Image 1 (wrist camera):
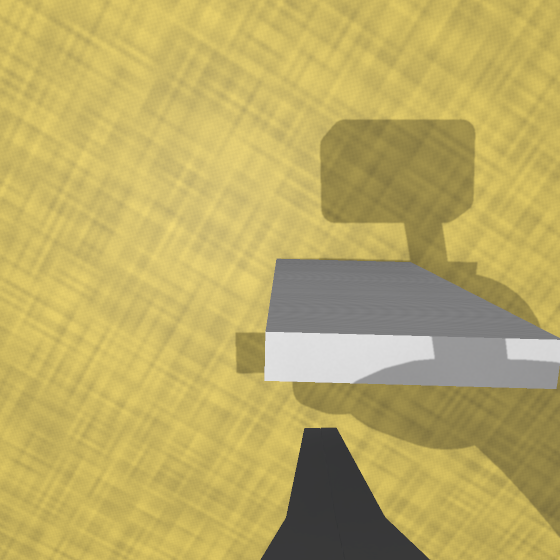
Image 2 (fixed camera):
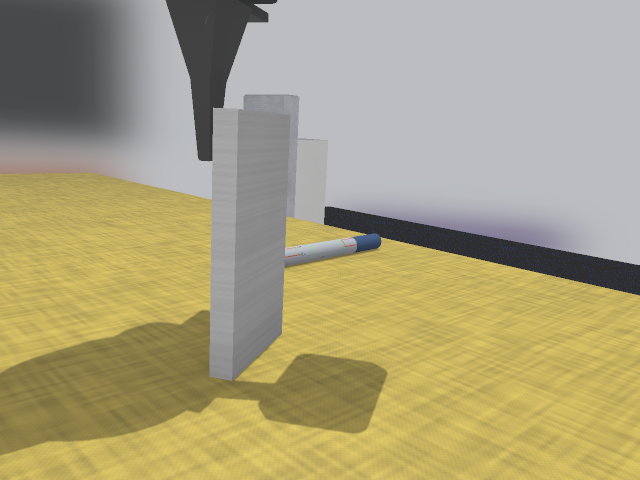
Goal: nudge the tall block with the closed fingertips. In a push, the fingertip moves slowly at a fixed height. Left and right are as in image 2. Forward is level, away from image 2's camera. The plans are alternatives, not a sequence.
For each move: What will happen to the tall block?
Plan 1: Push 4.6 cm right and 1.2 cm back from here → It starts to tip over.
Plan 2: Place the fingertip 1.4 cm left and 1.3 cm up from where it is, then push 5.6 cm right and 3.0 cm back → It starts to tip over.
